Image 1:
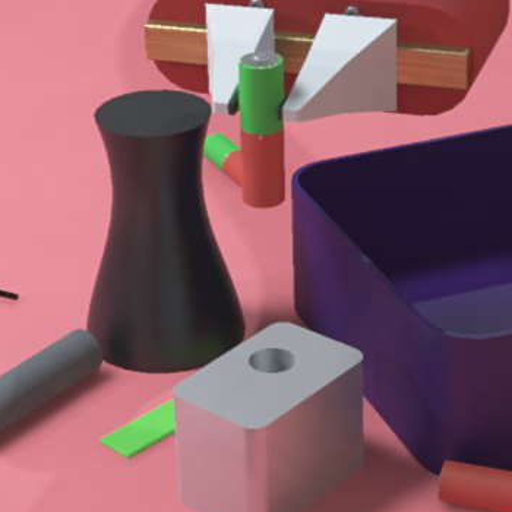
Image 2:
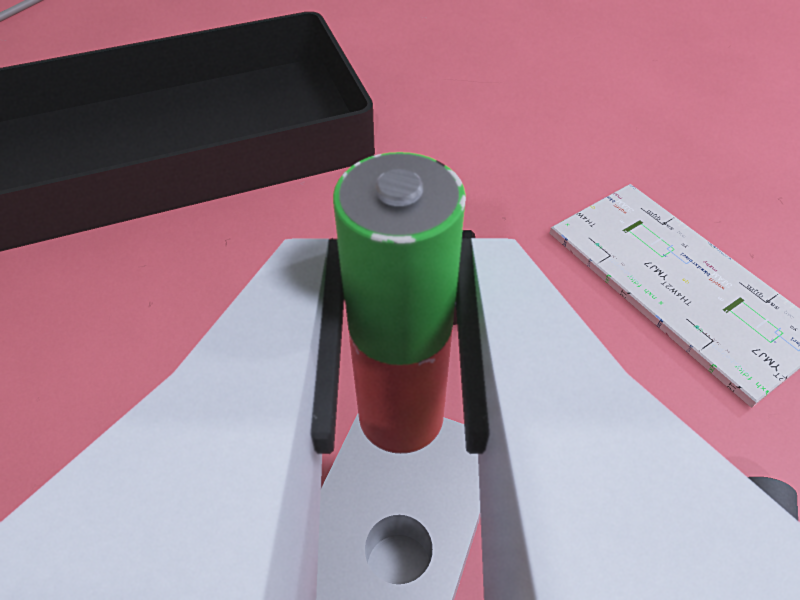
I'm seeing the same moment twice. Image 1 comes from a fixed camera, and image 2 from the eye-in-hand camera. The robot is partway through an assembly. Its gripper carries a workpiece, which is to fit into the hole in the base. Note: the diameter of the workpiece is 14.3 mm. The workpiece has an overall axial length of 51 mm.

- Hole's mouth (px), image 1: [272, 360]
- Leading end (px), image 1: [263, 199]
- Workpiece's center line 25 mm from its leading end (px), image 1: [262, 130]
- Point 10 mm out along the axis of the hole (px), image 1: [271, 335]
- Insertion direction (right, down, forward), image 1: [0.05, 0.90, 0.43]
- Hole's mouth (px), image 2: [398, 548]
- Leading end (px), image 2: [401, 415]
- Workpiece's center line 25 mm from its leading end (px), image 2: [400, 328]
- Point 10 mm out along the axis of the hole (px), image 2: [398, 534]
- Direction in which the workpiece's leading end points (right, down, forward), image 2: [0.01, 0.62, 0.78]
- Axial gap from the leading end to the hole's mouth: 6.36 cm
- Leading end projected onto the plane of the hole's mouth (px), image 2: [400, 537]
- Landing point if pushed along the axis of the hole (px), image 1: [268, 363]
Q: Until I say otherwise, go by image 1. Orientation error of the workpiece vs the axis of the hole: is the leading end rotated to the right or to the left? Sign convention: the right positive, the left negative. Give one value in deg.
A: 0
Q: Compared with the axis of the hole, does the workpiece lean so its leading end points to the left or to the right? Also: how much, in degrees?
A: 0°
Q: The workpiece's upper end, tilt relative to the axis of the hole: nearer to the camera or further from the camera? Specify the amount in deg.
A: 0°
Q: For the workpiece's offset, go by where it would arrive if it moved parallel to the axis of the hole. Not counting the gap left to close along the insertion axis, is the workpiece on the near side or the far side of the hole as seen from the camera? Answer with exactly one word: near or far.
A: near
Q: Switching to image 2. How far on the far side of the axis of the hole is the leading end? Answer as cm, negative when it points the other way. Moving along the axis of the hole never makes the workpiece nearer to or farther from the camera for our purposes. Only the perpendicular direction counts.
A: 0.26
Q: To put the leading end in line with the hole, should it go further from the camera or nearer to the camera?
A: Nearer
